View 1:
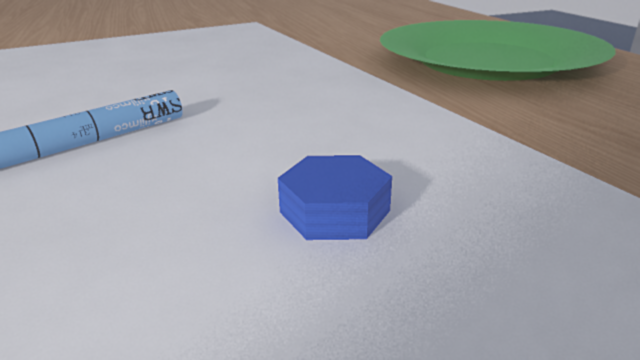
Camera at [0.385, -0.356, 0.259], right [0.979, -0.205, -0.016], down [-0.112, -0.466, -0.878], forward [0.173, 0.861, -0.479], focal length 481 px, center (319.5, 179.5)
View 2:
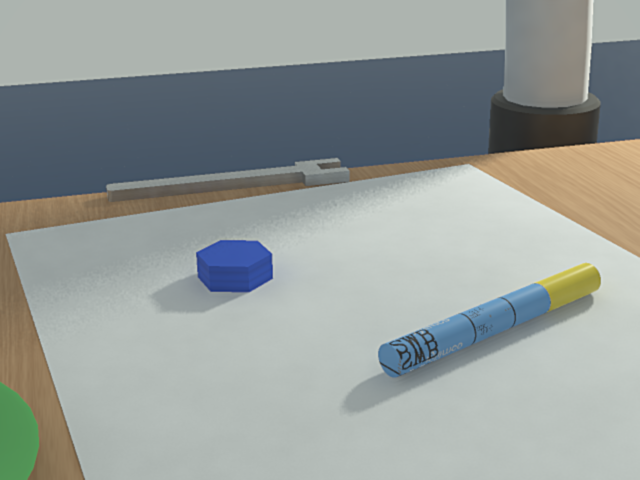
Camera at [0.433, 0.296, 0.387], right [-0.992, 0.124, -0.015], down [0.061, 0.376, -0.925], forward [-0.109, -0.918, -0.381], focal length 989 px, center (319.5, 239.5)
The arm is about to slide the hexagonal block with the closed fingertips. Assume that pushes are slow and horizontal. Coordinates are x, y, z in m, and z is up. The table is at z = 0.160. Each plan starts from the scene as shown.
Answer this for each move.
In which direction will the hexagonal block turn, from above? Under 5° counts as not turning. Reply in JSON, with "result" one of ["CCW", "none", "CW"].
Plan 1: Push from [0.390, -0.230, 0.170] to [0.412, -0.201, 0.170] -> {"result": "CW"}
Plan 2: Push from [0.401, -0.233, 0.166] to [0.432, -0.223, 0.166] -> {"result": "CCW"}
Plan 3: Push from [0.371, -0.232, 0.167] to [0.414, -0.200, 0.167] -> {"result": "CW"}
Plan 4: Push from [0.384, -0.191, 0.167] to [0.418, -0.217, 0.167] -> {"result": "CCW"}
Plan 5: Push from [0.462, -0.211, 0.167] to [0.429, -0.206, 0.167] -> {"result": "none"}
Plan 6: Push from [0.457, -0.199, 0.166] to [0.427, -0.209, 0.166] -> {"result": "CW"}
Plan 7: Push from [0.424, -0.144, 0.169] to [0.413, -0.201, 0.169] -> {"result": "CCW"}
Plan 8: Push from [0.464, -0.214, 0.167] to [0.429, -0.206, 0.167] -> {"result": "none"}
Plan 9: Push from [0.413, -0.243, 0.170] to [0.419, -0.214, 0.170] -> {"result": "none"}
